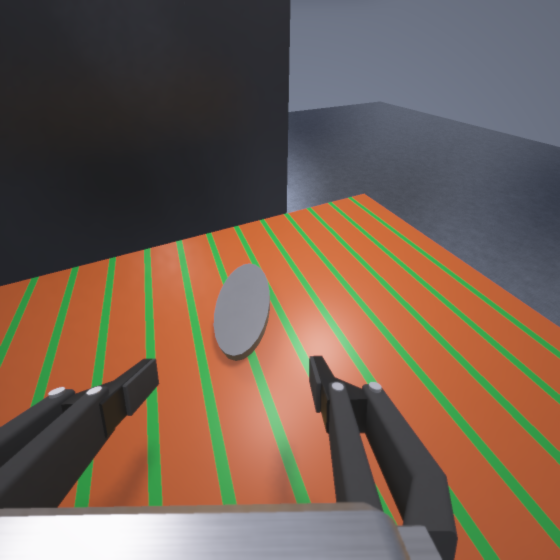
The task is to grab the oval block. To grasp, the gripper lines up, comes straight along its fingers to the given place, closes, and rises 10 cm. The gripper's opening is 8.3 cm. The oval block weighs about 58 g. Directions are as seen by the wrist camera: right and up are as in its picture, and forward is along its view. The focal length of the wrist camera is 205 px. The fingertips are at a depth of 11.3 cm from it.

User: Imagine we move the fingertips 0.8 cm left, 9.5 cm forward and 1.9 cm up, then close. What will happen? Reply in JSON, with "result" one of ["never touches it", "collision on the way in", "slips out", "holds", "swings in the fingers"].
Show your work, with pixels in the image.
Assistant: Open fingertips: (205, 310) and (287, 309)
Their height above the table: 1.2 cm
Way in: clear.
The fingers overlap it by 1.2 cm from their tips.
Width at the pads: 5.3 cm
Once gripped, the pads press on it about 5° from head-on.
Weight: about 58 g
Center of mass: (243, 305)
The pads can hold that.
Answer: {"result": "holds"}
